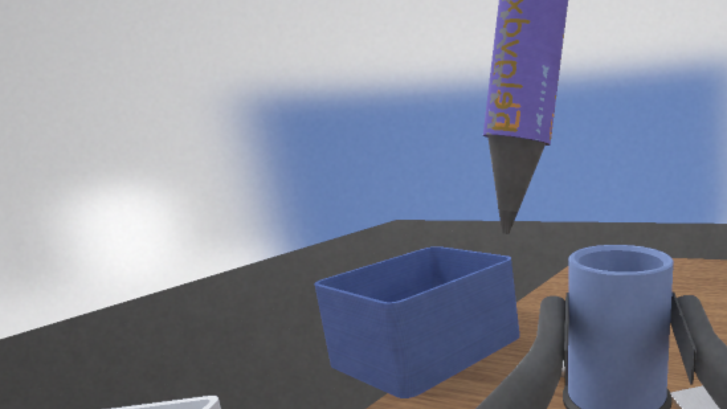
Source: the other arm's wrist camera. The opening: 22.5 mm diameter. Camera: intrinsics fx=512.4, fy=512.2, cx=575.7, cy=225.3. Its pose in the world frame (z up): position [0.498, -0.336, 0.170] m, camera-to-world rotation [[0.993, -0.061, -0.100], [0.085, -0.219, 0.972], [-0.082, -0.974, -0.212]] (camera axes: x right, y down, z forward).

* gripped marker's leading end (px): [505, 233]
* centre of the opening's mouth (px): [620, 257]
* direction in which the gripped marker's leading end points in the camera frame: [-0.13, 0.99, 0.05]
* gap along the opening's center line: 11.6 mm
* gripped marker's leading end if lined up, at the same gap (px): [621, 214]
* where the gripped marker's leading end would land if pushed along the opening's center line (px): [506, 284]

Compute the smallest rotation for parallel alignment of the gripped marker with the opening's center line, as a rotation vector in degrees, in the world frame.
[10, -6, -1]

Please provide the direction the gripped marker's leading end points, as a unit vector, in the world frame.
[-0.19, -0.18, -0.97]

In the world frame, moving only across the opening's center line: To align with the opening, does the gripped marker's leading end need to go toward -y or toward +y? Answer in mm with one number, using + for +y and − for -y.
24.2

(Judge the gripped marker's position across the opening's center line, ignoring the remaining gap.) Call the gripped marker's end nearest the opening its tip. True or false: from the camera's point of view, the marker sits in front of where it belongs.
True

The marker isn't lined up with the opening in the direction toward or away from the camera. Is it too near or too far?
Too near

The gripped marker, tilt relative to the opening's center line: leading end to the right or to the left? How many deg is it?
left, 7°

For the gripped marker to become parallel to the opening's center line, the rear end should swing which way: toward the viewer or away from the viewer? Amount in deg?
toward, 9°

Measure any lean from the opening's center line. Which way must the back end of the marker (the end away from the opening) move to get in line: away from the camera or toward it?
Toward it

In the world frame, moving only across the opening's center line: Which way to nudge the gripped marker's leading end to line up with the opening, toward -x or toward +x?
+x
